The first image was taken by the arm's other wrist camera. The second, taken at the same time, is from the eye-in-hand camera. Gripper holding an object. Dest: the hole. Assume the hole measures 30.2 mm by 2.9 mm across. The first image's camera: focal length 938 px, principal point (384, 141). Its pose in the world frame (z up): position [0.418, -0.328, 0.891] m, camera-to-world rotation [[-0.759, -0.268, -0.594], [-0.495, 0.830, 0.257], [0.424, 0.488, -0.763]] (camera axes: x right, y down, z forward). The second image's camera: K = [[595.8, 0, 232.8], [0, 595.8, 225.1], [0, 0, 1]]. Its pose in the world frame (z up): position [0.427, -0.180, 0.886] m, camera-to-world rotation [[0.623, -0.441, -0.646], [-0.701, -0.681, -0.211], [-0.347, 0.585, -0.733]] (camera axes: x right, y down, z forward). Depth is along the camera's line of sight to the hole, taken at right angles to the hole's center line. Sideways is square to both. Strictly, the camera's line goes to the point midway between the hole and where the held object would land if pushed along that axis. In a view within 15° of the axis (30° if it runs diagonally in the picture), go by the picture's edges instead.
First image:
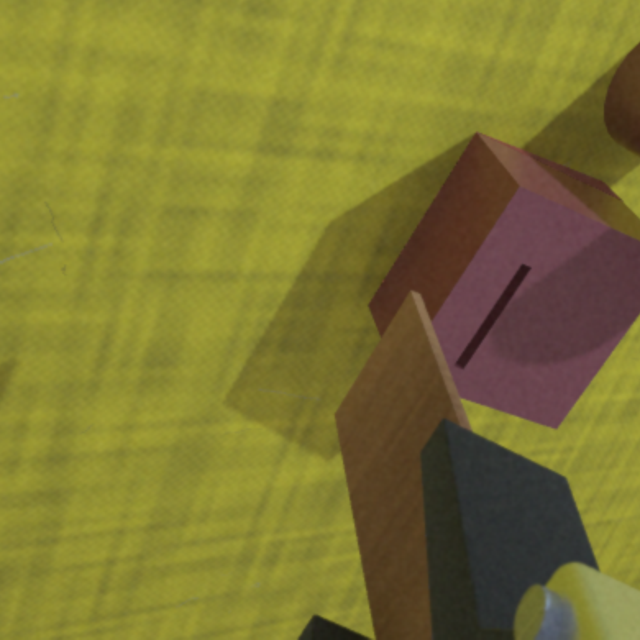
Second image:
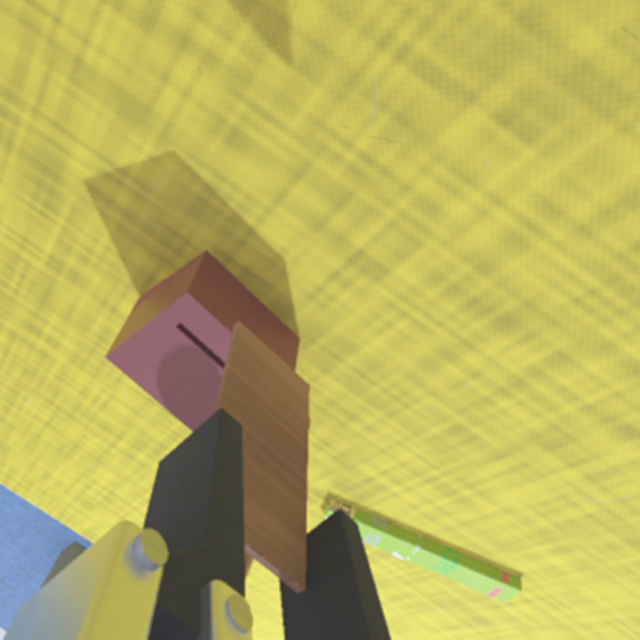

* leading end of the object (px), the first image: (376, 354)
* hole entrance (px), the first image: (492, 317)
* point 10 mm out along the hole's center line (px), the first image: (507, 343)
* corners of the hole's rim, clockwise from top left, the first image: (522, 263), (532, 267), (463, 369), (453, 366)
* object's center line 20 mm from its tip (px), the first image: (395, 425)
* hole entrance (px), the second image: (207, 351)
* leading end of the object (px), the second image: (272, 354)
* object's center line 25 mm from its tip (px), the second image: (265, 416)
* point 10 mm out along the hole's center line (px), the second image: (201, 369)
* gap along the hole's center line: 31.2 mm
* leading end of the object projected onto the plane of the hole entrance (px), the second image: (285, 293)
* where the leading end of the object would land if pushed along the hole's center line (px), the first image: (342, 265)

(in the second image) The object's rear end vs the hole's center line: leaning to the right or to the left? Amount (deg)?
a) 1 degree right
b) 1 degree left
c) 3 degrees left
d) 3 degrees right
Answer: d

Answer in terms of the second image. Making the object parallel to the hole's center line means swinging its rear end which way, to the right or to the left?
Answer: left

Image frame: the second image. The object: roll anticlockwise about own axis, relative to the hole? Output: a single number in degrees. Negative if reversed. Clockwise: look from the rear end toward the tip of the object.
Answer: 1

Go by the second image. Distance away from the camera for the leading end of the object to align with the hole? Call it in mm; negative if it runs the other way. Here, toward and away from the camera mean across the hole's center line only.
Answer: 34.2

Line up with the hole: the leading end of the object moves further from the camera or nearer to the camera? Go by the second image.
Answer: further

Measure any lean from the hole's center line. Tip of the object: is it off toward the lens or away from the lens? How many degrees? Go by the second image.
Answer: Away from the lens, 4°

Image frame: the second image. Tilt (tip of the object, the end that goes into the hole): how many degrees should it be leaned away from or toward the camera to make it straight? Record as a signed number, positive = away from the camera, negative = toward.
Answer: -4°

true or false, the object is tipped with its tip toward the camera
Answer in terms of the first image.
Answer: false
